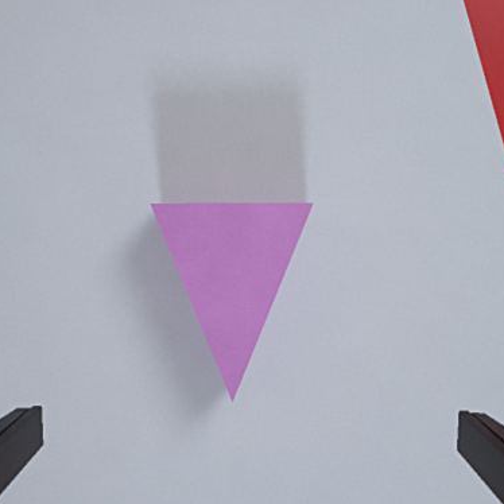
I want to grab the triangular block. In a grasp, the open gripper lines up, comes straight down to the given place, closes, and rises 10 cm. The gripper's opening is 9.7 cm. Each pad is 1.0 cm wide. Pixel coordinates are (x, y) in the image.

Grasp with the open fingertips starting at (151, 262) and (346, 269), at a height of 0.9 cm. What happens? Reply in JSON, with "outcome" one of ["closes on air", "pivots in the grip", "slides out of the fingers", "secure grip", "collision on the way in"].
{"outcome": "secure grip"}
